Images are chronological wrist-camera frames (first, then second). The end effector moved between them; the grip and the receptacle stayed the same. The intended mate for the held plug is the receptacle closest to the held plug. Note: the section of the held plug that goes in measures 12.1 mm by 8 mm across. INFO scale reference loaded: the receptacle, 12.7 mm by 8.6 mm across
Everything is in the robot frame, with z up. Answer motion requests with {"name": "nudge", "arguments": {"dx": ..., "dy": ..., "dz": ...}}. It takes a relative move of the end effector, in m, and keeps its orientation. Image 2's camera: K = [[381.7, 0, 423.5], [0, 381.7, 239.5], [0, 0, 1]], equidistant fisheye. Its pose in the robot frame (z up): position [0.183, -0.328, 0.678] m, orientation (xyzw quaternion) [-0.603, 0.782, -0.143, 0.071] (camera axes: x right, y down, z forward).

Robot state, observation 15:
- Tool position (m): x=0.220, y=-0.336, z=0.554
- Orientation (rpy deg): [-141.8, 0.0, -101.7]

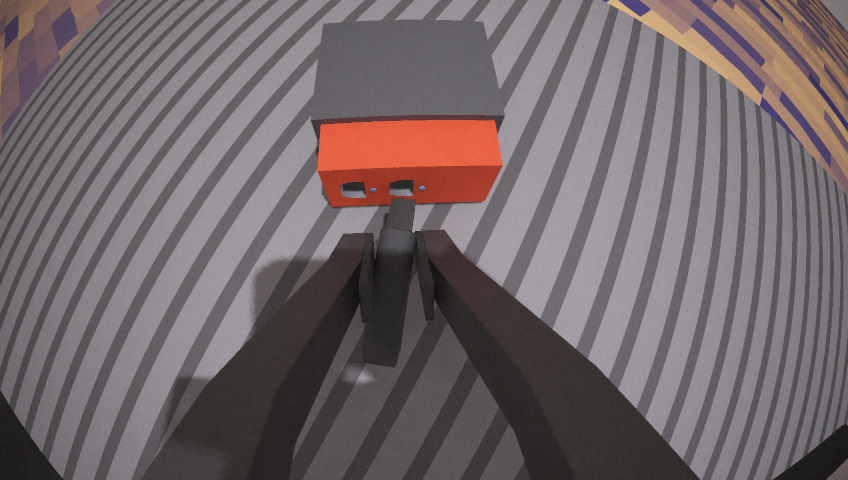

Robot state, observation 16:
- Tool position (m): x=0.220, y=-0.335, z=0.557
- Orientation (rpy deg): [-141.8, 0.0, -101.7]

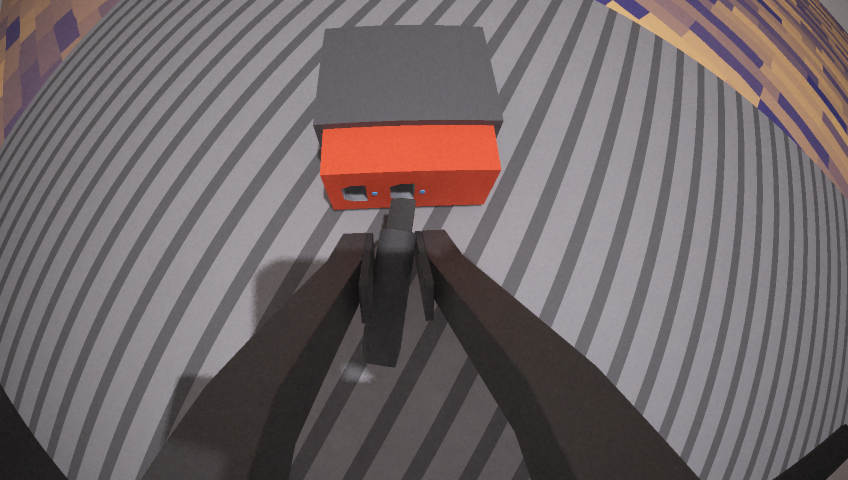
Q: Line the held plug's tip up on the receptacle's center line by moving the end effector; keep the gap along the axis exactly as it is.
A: {"name": "nudge", "arguments": {"dx": 0.000, "dy": 0.000, "dz": -0.006}}

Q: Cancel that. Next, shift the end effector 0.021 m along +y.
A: {"name": "nudge", "arguments": {"dx": 0.000, "dy": 0.021, "dz": 0.000}}

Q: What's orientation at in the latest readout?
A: [-141.8, 0.0, -101.7]
